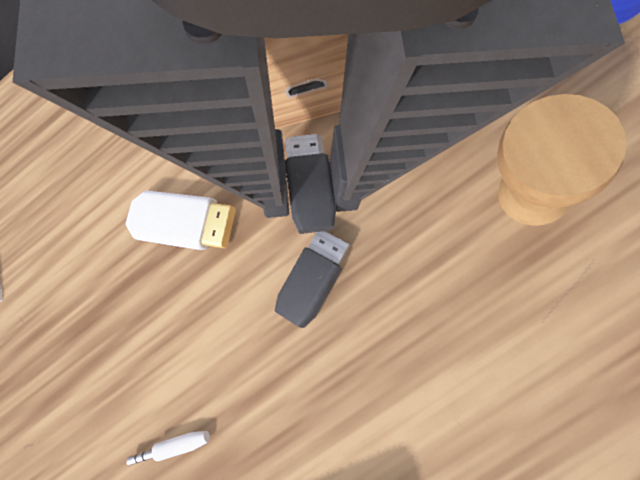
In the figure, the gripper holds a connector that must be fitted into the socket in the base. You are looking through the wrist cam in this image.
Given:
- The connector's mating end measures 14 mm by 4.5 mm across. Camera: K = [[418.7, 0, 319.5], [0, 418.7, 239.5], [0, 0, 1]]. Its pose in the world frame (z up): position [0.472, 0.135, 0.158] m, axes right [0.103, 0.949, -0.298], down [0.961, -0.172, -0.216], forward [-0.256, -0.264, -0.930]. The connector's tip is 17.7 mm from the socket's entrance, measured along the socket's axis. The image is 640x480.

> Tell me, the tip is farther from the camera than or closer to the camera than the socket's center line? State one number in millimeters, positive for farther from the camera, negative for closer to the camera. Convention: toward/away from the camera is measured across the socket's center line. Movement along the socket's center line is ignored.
5.6

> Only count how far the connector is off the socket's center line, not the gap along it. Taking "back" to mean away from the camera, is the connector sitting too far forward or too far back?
too far back

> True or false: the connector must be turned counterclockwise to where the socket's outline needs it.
True

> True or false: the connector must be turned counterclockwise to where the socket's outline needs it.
True

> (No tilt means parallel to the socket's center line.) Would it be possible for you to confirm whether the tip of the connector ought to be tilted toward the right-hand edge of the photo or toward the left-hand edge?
It ought to be tilted toward the right-hand edge.

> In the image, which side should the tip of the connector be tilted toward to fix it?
Right

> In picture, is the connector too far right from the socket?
No

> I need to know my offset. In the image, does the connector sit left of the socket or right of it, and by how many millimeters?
Left of it, 2.9 mm

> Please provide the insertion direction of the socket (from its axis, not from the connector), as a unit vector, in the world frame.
[-1.00, 0.00, 0.00]

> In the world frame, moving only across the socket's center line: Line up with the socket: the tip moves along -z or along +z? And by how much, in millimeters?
+z, 4.6 mm

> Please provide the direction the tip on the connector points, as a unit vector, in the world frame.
[-1.00, -0.02, 0.06]

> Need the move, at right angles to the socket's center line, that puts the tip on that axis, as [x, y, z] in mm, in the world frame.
[0.0, 4.3, 4.6]

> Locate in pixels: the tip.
[303, 137]

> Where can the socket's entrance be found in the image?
[305, 87]

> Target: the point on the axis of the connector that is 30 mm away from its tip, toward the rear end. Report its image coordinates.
[313, 212]

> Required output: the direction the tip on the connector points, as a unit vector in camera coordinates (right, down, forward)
[-0.14, -0.97, 0.21]

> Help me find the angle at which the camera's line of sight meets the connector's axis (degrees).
64 deg

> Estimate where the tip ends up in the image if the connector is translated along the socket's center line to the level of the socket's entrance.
[299, 97]

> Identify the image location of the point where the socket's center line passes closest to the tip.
[310, 129]
